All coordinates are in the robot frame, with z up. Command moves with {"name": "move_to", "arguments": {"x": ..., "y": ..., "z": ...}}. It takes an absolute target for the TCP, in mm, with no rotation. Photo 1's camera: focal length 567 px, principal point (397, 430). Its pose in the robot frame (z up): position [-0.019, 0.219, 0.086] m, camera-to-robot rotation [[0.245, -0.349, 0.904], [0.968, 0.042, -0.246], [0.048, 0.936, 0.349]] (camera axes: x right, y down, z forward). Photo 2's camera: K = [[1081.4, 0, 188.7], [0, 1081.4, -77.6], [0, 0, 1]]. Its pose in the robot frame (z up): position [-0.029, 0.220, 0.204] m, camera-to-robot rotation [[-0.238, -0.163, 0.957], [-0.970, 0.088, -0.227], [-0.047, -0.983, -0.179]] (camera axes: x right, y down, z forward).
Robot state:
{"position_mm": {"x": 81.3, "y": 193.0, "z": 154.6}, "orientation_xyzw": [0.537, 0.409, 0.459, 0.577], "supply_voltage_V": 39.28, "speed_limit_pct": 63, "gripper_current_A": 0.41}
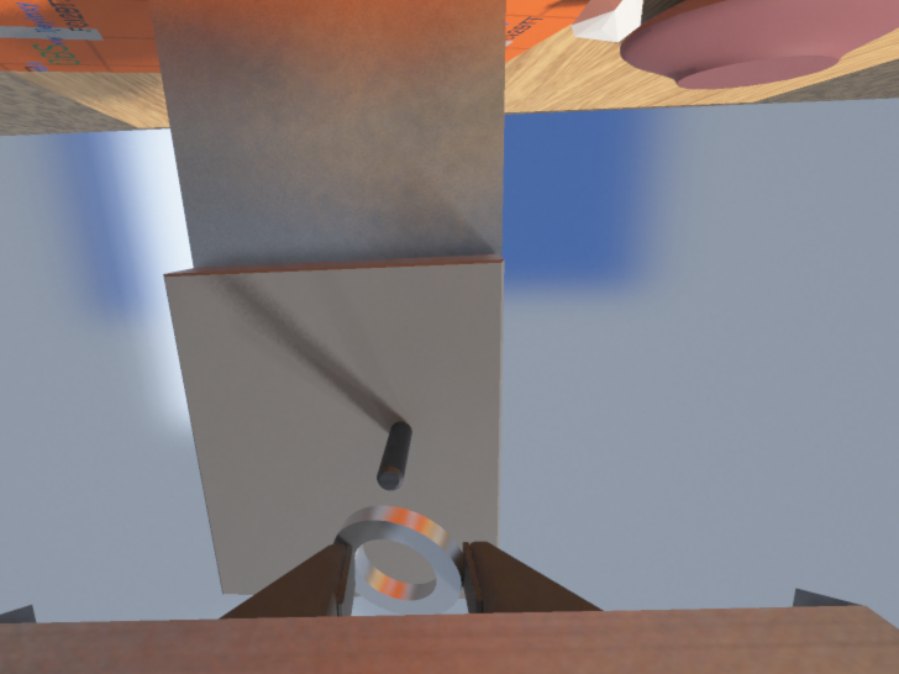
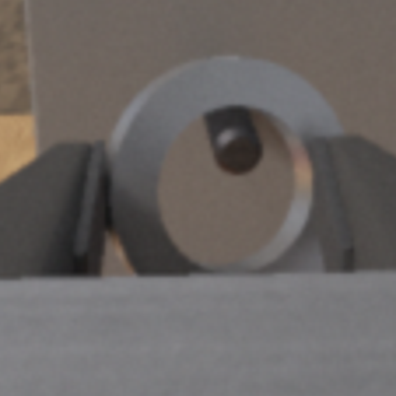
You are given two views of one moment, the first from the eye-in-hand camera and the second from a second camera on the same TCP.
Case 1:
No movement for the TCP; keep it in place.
{"name": "move_to", "arguments": {"x": 81.3, "y": 193.0, "z": 154.6}}
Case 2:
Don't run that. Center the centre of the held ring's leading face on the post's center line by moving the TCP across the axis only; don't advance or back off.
{"name": "move_to", "arguments": {"x": 80.6, "y": 188.4, "z": 148.1}}
